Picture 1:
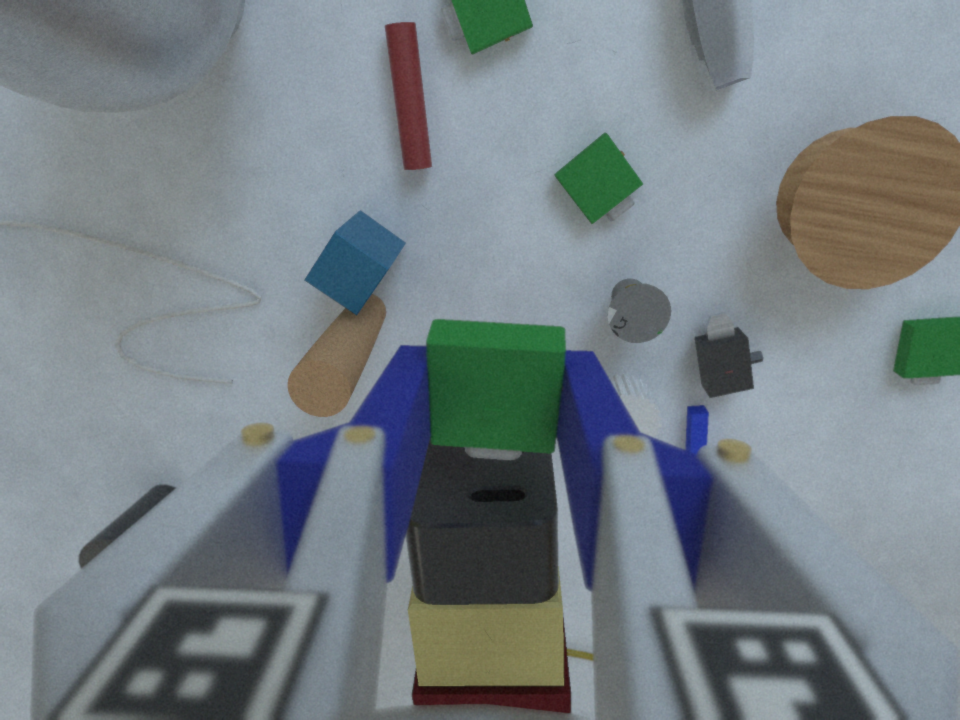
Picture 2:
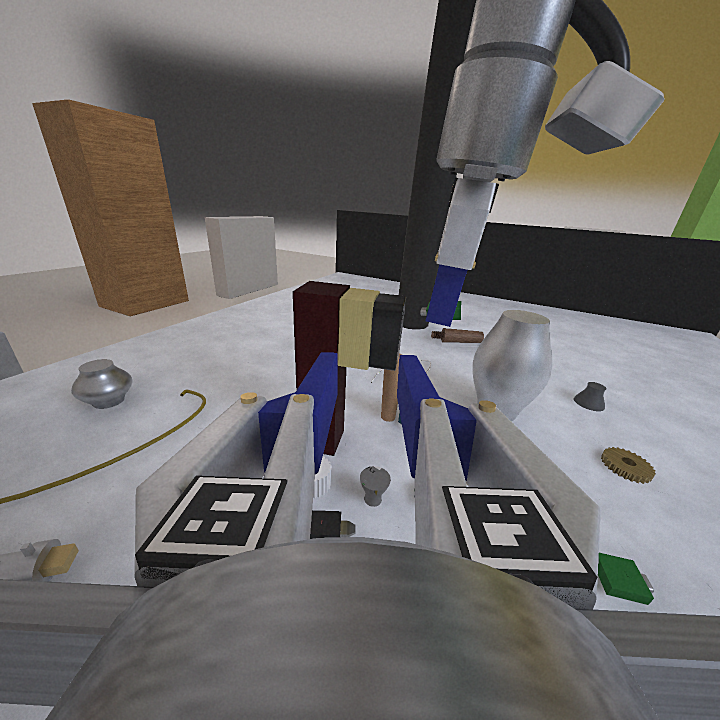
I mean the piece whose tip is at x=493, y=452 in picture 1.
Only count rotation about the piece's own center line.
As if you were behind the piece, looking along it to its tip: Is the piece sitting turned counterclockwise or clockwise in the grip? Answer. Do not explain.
clockwise
